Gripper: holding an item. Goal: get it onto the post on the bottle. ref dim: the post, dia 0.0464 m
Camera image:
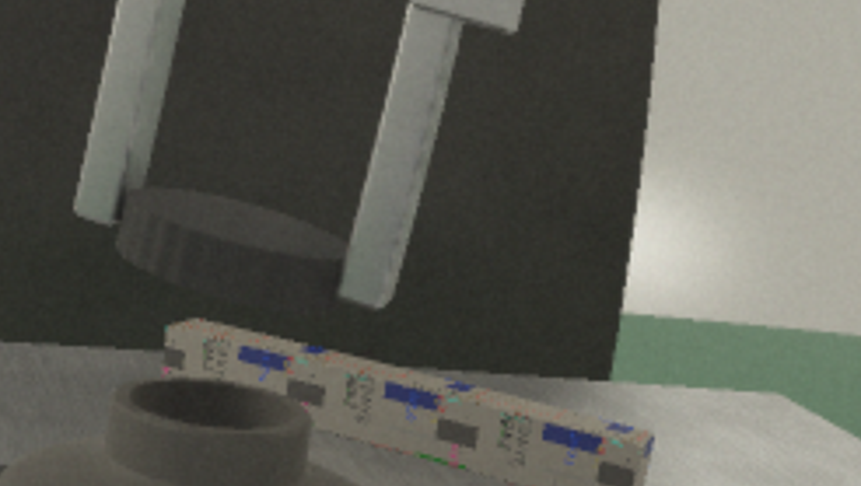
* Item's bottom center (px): (228, 273)
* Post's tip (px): (212, 403)
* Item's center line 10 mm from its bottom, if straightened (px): (232, 228)
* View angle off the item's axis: 78°
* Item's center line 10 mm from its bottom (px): (239, 229)
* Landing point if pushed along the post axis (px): (213, 402)
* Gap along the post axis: 29.5 mm
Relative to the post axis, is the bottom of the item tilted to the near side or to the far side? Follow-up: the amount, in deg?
Far side, 2°
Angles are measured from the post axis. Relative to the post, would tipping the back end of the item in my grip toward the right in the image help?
No
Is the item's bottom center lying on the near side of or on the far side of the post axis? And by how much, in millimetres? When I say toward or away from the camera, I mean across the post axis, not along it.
Hard to tell from this view: probably between 6.0 mm to the near side and 7.0 mm to the far side. A closer look or another angle would help.
